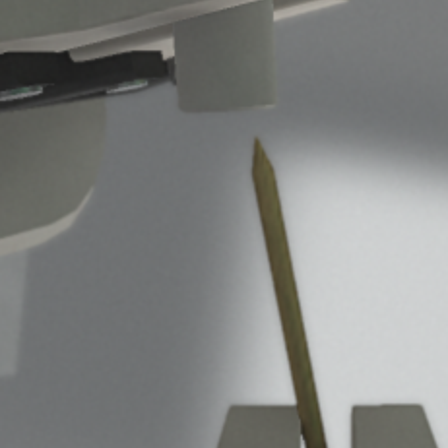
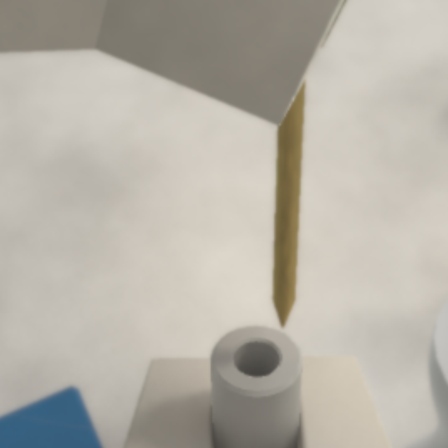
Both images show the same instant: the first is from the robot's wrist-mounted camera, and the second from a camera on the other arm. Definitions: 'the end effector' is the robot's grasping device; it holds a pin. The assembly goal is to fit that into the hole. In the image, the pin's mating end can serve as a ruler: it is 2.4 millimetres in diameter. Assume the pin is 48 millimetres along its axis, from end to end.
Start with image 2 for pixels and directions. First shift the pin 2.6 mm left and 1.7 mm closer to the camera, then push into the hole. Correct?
Not yet. Tilt the pin's rear end 8° closer to the camera, pivoting on its leading end. Then make that move, and guide it straight in.
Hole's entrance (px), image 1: (228, 110)
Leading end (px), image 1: (255, 136)
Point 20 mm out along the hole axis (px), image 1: (240, 315)
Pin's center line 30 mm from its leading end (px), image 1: (313, 430)
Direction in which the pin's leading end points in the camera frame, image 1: [-0.19, -0.98, -0.10]
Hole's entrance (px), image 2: (256, 357)
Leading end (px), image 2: (282, 327)
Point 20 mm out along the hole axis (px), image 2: (258, 204)
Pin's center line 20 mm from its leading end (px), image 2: (289, 152)
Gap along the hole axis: 2.7 mm
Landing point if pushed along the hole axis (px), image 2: (281, 345)
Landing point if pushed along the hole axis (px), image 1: (254, 107)
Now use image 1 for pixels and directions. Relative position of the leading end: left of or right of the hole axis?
Right
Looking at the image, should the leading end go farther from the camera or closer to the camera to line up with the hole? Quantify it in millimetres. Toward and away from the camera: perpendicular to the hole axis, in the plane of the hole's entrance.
Closer, 1.8 mm
